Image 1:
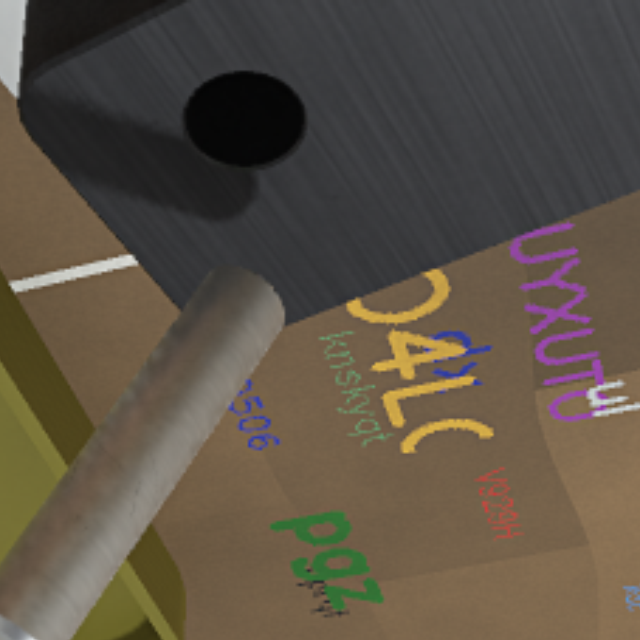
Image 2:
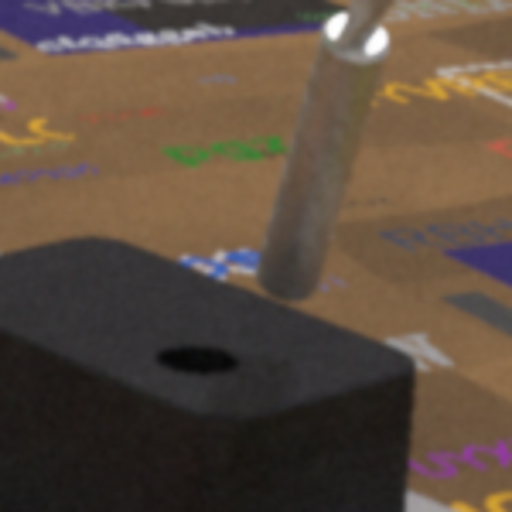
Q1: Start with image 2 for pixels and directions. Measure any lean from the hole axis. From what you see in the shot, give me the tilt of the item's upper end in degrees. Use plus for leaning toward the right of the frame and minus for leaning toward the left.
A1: 8°
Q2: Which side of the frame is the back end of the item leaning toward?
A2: Right
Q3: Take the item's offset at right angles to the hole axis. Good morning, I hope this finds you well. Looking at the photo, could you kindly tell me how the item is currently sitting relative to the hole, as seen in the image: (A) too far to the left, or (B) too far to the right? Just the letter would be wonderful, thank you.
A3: B
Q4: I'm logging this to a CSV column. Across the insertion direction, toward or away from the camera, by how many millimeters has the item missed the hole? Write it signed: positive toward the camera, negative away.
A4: -3.8
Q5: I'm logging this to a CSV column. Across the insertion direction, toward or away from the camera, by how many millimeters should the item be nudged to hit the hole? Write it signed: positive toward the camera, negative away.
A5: 3.8
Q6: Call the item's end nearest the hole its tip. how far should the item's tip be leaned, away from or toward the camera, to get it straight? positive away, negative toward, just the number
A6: -27°
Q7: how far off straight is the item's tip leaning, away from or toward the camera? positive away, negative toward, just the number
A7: +27°
